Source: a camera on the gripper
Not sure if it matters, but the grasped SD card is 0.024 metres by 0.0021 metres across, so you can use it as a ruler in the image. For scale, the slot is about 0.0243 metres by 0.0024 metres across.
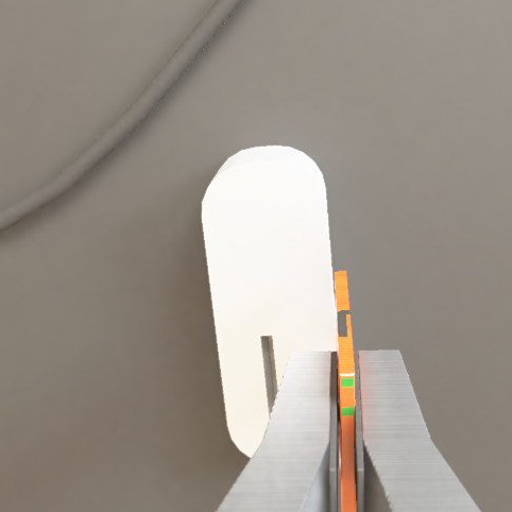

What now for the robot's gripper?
Swing the grasped SD card's back end 4° toward the viewer, pivoting on its leading end. Twist it 3° anticlockwise, as seen from its back end. Move the grasped SD card 12.9 mm to the left and 17.5 mm away from the viewer. Then push it straight in.

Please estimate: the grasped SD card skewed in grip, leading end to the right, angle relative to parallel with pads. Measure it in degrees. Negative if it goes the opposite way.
-2
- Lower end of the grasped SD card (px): [341, 329]
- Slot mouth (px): [272, 390]
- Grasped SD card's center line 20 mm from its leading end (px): [344, 395]
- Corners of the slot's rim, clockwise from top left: [260, 336], [272, 335], [283, 442], [271, 443]
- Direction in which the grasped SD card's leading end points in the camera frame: [-0.03, -0.29, 0.96]
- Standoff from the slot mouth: 6.9 mm
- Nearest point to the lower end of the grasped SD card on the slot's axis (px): [269, 410]
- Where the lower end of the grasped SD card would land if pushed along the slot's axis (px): [340, 313]
